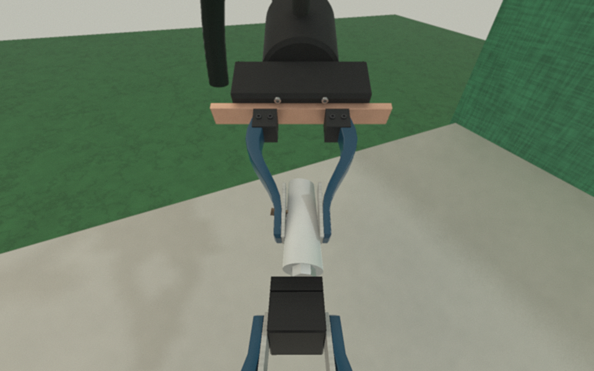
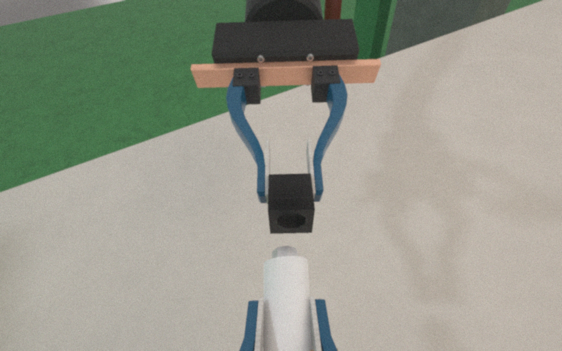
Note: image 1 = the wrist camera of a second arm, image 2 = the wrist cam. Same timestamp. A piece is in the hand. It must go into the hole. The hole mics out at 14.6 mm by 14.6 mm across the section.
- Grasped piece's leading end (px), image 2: (285, 251)
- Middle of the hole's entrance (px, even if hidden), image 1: (296, 290)

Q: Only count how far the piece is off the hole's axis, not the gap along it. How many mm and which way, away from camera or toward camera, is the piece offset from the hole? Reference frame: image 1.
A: 9.9 mm away from the camera.

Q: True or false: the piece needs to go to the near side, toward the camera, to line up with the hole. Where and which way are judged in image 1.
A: True
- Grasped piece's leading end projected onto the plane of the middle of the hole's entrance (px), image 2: (284, 232)
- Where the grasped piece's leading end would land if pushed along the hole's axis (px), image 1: (303, 301)

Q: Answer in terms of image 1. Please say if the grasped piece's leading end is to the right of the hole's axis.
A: Yes

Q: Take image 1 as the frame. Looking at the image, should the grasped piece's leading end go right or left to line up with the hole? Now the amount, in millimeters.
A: Left, 3.3 mm

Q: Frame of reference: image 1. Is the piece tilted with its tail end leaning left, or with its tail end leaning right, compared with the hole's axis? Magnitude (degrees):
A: 0 degrees
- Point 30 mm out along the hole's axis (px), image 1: (296, 240)
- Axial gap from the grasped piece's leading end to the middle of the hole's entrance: 11.5 mm
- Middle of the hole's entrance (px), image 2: (291, 222)

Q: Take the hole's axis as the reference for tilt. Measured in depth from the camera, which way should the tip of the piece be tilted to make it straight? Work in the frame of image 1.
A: Toward the camera

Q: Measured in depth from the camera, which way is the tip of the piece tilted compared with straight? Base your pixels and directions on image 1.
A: Away from the camera
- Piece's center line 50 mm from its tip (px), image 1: (301, 210)
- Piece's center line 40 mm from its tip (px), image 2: (287, 340)
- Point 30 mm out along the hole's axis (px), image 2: (293, 281)
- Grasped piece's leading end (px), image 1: (303, 280)

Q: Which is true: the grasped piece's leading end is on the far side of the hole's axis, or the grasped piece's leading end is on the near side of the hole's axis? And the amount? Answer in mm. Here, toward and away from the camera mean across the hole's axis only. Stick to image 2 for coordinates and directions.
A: Far side, 9.8 mm

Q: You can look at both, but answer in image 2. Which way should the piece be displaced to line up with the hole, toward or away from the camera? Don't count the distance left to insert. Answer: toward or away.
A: toward
